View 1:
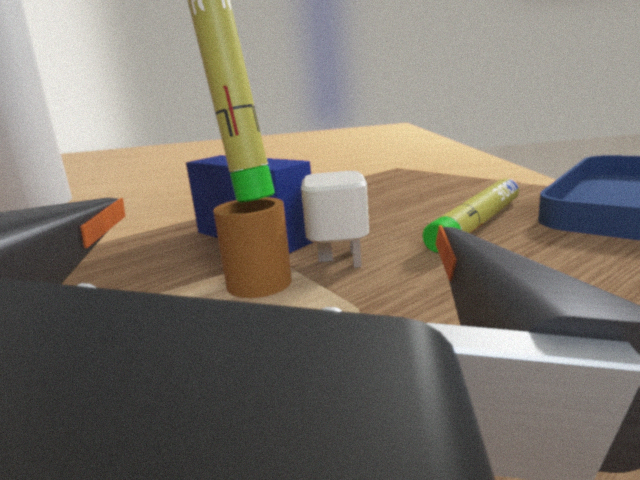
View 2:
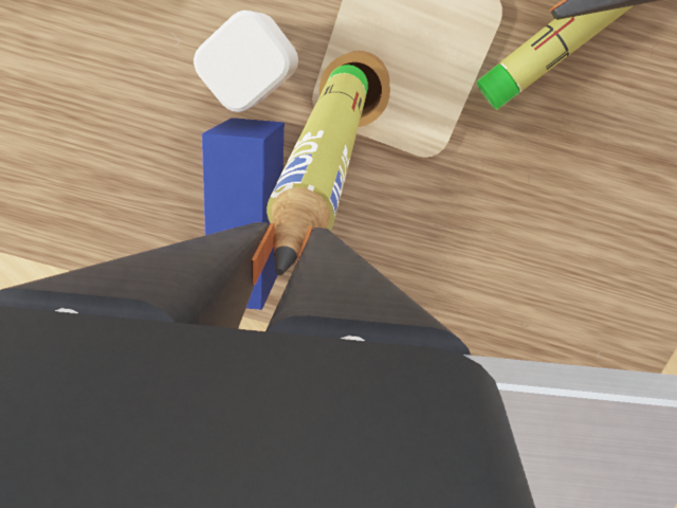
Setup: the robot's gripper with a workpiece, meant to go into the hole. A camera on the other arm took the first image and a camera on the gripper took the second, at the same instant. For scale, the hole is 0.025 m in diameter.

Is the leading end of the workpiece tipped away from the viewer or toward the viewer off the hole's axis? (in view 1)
Toward
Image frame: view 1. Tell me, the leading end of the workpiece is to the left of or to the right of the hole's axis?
Right
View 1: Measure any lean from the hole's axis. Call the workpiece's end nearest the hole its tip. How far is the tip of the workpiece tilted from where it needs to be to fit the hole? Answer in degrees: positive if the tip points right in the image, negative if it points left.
+6°
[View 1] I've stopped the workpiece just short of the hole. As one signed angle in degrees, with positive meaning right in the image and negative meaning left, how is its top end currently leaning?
-6°
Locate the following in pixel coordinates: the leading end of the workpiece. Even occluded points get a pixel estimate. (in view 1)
x=256, y=198
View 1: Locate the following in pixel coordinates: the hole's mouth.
x=248, y=206
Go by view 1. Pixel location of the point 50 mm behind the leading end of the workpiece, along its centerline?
x=230, y=89
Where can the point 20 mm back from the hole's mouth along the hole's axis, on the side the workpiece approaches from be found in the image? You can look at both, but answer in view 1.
x=242, y=163
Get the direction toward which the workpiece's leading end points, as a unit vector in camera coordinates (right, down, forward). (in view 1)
[0.21, 0.96, 0.17]
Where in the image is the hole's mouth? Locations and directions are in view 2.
x=354, y=91
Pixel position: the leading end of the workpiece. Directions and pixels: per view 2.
x=347, y=85
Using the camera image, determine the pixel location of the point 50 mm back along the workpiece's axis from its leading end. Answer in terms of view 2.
x=333, y=123
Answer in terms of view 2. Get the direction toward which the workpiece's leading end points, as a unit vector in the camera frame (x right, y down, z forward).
[0.12, -0.55, 0.83]
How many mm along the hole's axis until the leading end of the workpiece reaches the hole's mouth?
3.2 mm
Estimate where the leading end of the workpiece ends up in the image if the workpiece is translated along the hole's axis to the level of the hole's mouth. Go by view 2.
x=348, y=84
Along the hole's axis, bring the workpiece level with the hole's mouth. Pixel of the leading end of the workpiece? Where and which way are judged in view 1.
x=257, y=205
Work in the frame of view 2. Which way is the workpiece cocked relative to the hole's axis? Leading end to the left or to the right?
Right
